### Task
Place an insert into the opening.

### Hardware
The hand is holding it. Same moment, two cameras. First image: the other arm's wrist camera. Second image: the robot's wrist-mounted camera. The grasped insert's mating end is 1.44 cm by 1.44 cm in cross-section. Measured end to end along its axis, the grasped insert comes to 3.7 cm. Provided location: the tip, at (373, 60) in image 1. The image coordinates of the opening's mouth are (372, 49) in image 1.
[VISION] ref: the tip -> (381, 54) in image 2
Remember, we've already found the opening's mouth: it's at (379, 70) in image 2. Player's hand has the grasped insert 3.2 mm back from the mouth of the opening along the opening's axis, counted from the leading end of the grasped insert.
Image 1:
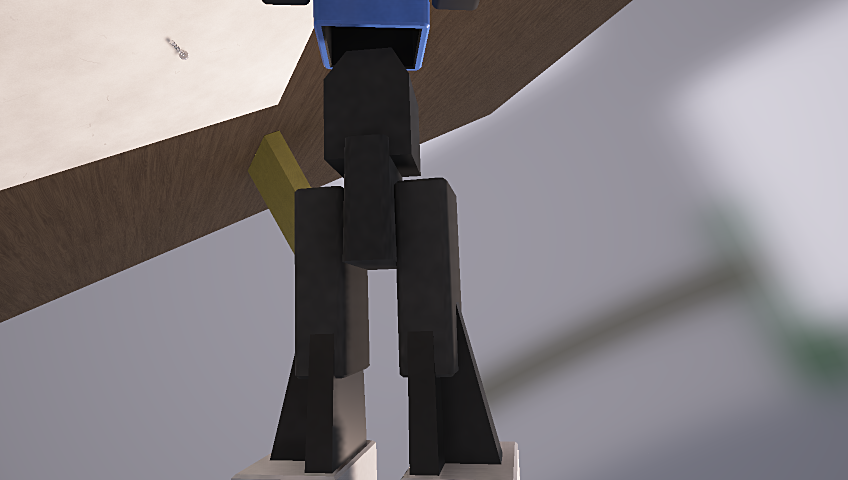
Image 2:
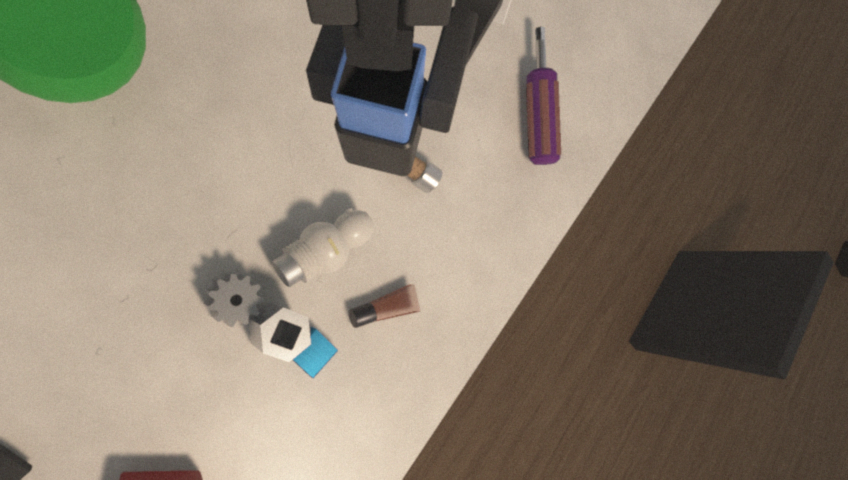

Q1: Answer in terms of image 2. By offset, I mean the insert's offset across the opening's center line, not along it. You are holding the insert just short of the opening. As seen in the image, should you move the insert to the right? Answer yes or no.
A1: No
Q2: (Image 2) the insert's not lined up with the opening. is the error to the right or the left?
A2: to the right
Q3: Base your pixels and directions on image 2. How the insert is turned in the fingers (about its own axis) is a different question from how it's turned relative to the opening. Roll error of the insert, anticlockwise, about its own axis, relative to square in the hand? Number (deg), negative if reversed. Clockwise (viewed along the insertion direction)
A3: -5
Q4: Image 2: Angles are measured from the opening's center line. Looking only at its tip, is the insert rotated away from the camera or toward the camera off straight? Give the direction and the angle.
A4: Toward the camera, 3°
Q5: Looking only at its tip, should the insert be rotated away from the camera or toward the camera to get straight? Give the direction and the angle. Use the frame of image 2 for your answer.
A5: Away from the camera, 3°
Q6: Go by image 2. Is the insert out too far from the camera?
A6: Yes
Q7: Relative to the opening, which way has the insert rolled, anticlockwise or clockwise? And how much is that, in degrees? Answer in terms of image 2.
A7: Anticlockwise, 11°
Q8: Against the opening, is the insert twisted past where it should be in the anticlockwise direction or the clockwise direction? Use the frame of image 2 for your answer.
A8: anticlockwise
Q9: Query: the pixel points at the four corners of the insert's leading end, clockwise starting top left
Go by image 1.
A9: (346, 51), (391, 47), (398, 68), (356, 71)
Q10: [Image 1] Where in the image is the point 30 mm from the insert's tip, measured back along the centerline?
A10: (377, 223)
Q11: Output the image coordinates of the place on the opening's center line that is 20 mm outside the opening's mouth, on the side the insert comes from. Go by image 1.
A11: (373, 155)
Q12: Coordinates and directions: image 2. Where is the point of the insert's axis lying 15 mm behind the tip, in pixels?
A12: (381, 13)
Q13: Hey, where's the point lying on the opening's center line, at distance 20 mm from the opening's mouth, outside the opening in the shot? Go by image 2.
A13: (375, 22)
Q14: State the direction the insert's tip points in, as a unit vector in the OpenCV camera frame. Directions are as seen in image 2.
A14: [-0.07, 0.23, 0.97]
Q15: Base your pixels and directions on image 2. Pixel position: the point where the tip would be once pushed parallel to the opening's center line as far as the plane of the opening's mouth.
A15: (382, 61)
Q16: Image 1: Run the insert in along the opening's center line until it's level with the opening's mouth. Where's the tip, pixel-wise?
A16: (373, 43)
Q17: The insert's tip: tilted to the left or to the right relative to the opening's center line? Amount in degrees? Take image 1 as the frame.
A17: Left, 1°
